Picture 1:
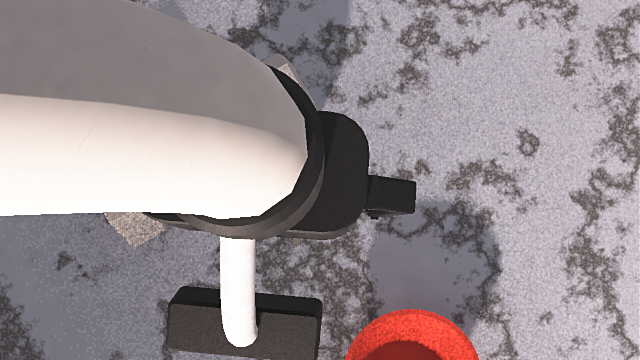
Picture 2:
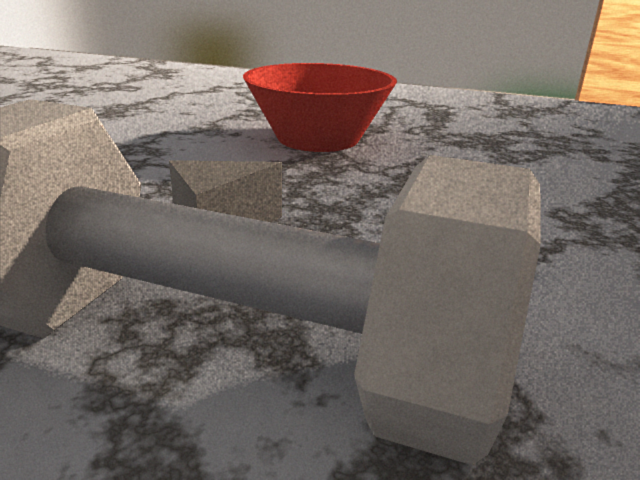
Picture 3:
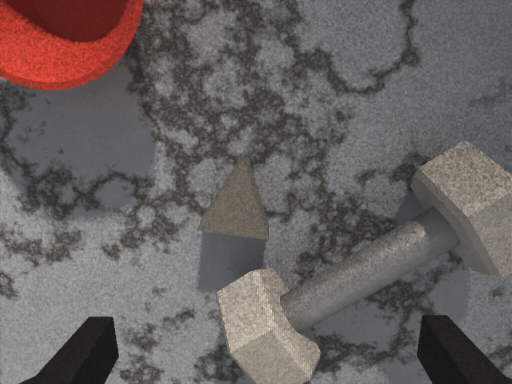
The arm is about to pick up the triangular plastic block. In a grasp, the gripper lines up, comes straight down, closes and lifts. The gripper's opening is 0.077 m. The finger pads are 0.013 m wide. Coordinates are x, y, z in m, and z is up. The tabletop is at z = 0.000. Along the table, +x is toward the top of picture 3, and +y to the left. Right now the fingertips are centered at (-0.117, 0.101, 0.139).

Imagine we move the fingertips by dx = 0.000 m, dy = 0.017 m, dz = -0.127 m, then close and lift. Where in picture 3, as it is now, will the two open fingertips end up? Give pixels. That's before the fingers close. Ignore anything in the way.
(170, 193) and (300, 191)

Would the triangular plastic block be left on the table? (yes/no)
no
